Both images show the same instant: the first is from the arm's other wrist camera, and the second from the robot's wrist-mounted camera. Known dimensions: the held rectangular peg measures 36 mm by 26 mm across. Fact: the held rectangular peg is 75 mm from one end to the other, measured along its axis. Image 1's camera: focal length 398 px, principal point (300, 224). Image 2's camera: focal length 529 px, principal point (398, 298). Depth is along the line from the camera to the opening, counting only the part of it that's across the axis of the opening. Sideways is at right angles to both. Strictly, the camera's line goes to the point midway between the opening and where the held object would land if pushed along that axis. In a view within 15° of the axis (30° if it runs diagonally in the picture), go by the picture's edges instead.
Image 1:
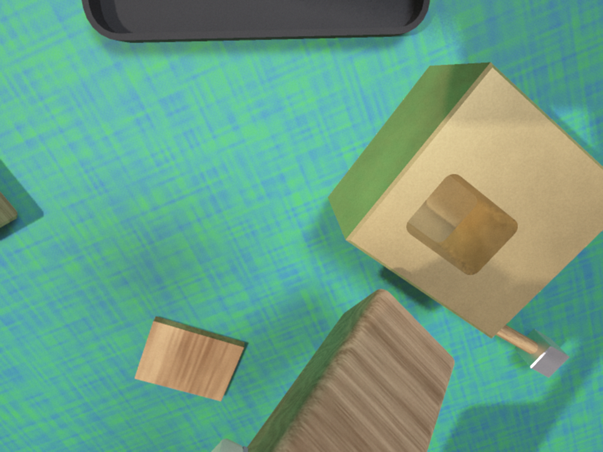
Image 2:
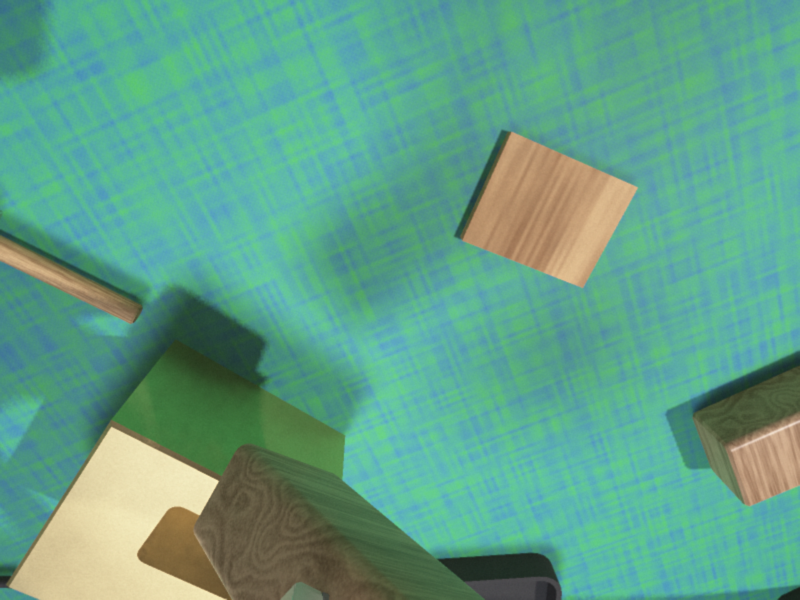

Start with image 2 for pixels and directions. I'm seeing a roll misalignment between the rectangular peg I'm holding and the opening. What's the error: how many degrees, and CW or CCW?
2° CW

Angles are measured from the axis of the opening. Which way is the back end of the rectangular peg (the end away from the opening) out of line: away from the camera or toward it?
Toward it

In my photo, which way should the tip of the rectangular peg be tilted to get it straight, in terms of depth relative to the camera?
Toward the camera

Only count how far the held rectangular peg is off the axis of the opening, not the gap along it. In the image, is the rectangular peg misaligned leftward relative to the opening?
No

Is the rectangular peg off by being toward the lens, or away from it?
Toward the lens, 42.1 mm.

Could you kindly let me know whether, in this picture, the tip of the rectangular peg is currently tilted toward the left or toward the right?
The tip is tilted toward the left.

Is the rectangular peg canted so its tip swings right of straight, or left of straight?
Left

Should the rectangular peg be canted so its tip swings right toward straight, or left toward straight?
Right
